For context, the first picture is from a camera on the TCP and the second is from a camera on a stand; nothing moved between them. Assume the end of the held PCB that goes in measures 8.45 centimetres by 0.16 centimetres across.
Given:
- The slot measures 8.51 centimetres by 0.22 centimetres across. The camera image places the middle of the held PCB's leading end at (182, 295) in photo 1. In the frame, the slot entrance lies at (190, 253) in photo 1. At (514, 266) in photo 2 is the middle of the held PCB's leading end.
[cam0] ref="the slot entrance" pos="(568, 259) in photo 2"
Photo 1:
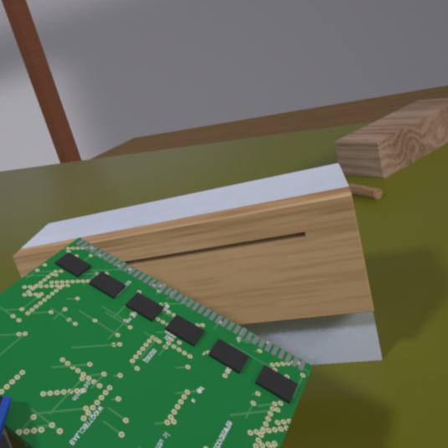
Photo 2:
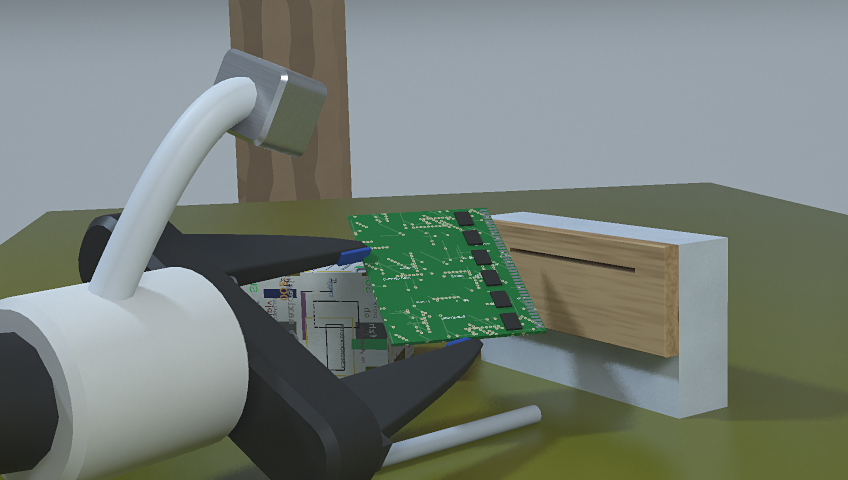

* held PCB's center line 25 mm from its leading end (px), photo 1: (140, 343)
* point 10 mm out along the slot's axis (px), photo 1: (186, 265)
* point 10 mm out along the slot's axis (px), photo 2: (551, 262)
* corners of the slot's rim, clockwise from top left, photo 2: (511, 247), (632, 267), (632, 273), (511, 252)
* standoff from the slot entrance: 0.033 m
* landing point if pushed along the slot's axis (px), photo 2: (573, 258)
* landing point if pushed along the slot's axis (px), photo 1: (197, 249)

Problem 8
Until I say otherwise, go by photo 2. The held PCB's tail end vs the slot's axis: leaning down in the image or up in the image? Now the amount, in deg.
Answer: 4° up

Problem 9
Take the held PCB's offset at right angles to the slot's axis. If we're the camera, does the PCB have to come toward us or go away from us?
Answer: away from us

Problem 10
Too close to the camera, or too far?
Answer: Too close.

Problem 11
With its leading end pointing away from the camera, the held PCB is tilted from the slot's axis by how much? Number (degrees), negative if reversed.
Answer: -18

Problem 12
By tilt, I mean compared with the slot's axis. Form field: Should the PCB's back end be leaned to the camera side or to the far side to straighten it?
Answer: The back end should be leaned 18° to the camera side.

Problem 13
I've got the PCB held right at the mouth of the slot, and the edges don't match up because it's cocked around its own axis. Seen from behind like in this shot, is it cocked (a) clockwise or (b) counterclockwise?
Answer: a

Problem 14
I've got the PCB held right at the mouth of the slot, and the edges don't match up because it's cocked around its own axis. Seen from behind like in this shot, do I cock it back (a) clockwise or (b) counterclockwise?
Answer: b
